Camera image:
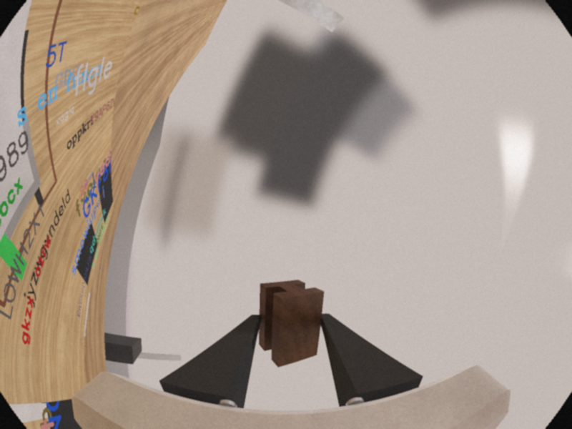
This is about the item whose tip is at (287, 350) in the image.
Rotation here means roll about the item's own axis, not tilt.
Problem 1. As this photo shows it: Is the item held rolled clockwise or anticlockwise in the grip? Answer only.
Anticlockwise
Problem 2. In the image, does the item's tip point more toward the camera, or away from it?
Away
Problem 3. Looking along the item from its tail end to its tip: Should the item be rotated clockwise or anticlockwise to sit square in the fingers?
Clockwise
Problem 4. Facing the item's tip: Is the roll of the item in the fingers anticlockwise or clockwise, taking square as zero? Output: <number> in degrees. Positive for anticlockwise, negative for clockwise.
-30
